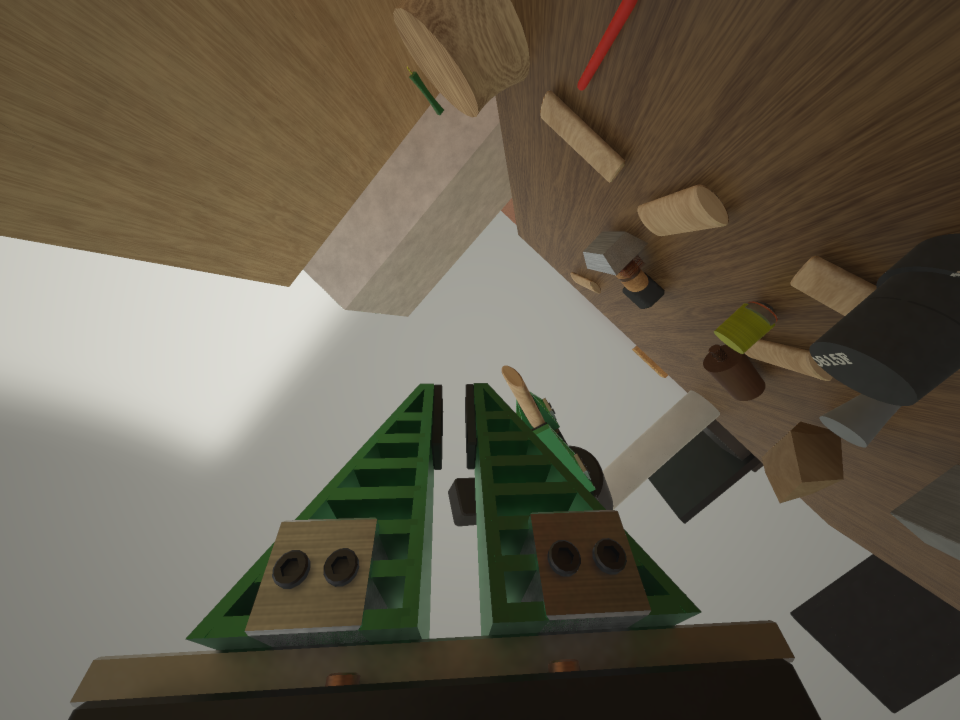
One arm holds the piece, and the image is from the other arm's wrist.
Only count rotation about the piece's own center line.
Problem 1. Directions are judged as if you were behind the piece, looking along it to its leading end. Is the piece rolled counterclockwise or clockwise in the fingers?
Clockwise

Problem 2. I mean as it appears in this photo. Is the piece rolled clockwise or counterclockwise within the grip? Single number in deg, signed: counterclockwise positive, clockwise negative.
+11

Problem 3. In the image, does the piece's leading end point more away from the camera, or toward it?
Toward

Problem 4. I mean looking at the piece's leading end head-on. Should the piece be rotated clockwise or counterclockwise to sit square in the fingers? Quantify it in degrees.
11 degrees clockwise

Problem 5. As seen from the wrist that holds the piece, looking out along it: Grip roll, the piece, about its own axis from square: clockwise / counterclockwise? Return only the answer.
Clockwise
